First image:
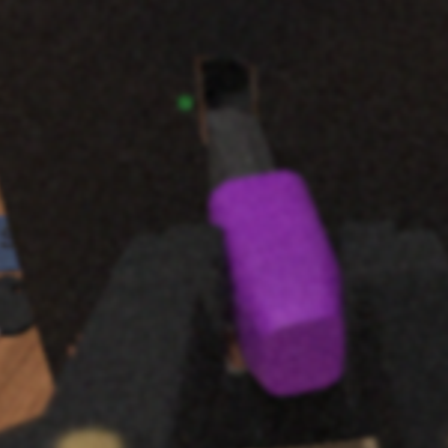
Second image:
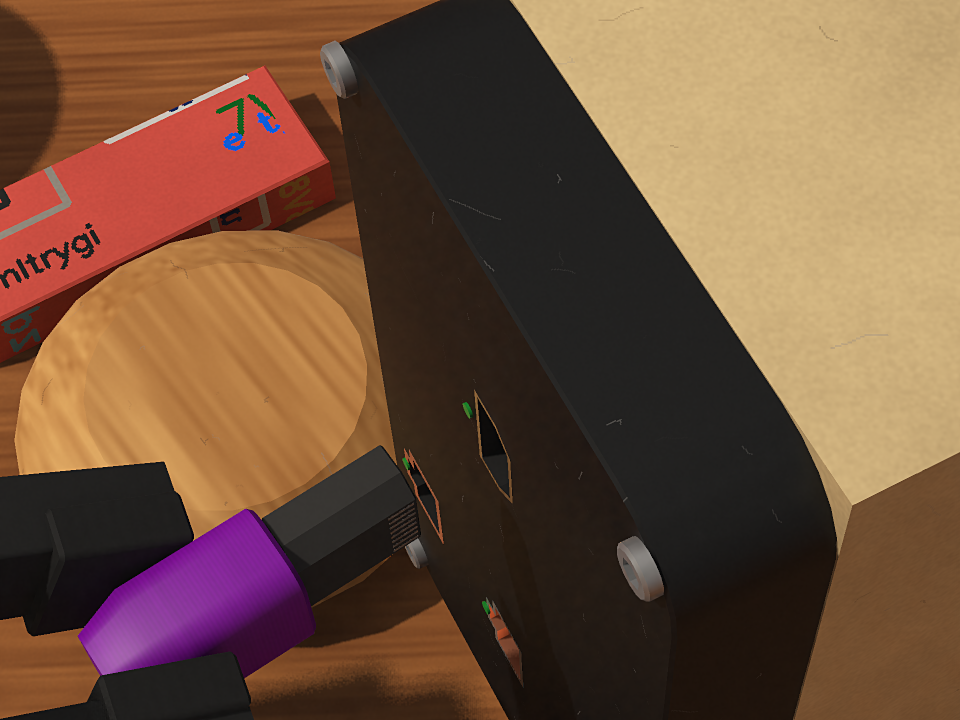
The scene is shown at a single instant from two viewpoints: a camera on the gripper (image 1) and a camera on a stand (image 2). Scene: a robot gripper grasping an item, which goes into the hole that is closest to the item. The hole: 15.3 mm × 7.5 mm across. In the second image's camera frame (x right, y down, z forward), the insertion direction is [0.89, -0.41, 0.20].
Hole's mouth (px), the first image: (227, 98)
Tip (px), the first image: (232, 147)
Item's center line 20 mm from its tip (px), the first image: (264, 242)
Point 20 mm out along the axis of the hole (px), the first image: (238, 184)
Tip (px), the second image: (402, 494)
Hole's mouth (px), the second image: (494, 452)
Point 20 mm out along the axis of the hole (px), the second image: (340, 525)
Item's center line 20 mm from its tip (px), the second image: (256, 586)
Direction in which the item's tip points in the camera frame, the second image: [0.82, -0.51, 0.25]
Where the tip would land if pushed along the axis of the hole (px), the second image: (493, 451)
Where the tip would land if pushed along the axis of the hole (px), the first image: (226, 98)
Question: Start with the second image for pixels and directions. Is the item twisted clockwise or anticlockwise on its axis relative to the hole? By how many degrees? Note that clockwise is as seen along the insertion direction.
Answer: 1.2° clockwise
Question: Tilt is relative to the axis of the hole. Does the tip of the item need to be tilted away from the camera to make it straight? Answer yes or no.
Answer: no
